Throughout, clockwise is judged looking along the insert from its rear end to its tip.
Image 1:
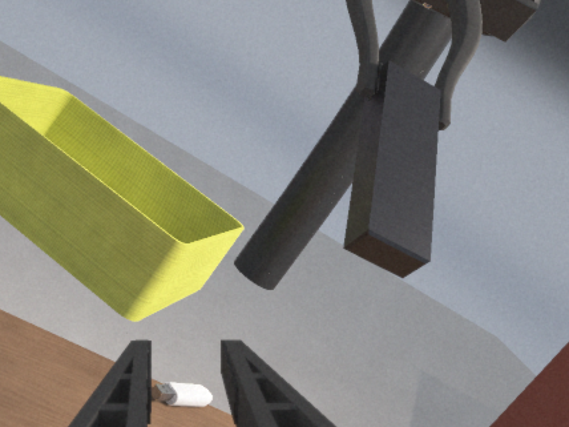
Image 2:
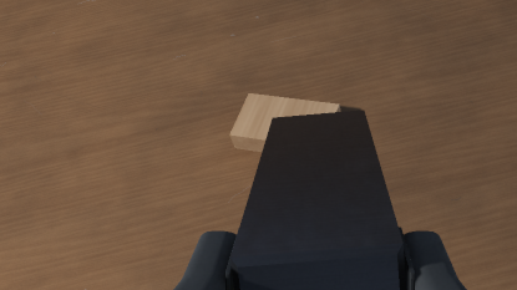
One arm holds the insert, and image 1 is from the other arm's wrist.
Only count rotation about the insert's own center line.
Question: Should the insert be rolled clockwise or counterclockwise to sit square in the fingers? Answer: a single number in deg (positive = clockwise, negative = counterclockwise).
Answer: 5.0
